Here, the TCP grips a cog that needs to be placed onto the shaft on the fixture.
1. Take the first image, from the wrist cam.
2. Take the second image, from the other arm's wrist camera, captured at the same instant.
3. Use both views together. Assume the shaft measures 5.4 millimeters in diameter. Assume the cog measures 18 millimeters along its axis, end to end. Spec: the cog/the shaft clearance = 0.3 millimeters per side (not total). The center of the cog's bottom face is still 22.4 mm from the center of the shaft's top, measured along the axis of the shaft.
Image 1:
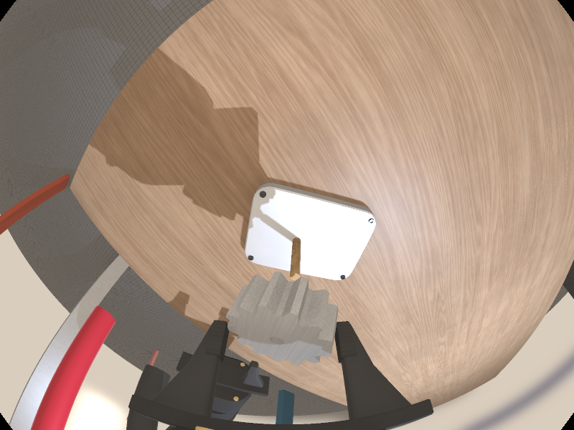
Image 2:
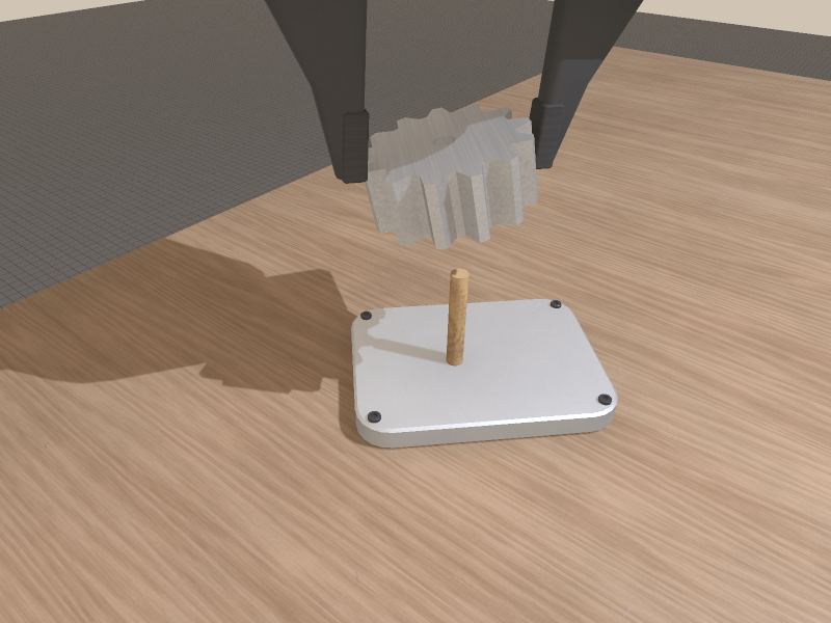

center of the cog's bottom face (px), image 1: (288, 308)
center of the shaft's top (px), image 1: (294, 276)
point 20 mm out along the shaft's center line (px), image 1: (293, 306)
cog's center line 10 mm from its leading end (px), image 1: (282, 326)
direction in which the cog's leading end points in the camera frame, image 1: [0.26, -0.46, 0.85]
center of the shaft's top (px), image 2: (459, 273)
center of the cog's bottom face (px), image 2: (454, 201)
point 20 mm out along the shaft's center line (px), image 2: (463, 211)
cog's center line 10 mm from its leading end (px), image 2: (448, 168)
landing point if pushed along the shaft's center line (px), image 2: (450, 272)
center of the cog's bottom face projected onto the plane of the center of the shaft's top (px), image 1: (290, 274)
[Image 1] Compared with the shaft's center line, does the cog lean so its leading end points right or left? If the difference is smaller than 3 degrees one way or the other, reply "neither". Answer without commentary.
right
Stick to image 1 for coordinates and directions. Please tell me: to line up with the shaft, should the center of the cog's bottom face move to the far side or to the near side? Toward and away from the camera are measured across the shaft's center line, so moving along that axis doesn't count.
far side
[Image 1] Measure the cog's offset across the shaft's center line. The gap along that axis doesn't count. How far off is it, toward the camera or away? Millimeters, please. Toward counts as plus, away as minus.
+2 mm
